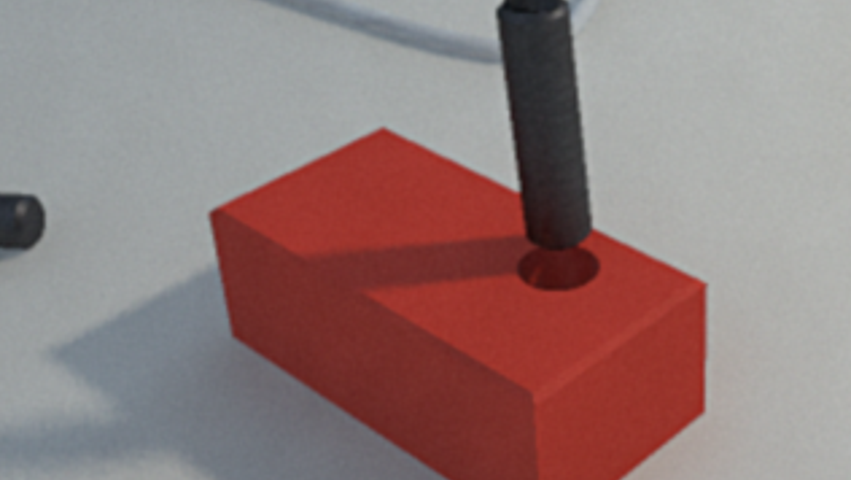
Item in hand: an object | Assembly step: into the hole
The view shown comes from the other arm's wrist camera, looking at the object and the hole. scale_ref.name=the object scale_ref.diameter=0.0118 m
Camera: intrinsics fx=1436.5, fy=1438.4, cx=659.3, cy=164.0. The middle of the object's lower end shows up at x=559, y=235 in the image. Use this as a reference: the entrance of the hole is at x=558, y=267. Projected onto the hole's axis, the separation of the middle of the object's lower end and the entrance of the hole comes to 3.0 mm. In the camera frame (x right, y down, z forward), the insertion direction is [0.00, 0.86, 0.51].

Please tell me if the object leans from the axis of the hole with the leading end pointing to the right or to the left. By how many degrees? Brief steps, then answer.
Leading end at x=559, y=235
30 mm back along its center line: x=541, y=80
If it were straight, that would be at x=552, y=80
The difference has a component of 11.5 px to the left
At about 6.19 px/mm, that's 11.5 / 6.19 = 1.9 mm
Its rear end leans asin(1.9 / 30) = 4° that way, so its leading end points to the right
So: right, 4°

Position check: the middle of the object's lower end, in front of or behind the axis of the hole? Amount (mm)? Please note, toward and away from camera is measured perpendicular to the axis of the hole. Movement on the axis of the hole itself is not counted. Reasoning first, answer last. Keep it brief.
Leading end at x=559, y=235, hole at x=558, y=267
Gap along the axis ≈ 3.0 mm
Pushed straight in, it lands at x=560, y=249
Its miss has a component of 17.3 px away from the viewer
Scale that way ≈ 3.29 px/mm
Offset = 17.3 / 3.29 = 5.3 mm
So: behind, 5.3 mm

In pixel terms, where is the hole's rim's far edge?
x=557, y=243

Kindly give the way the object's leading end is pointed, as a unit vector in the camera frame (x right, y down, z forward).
[0.06, 0.86, 0.51]
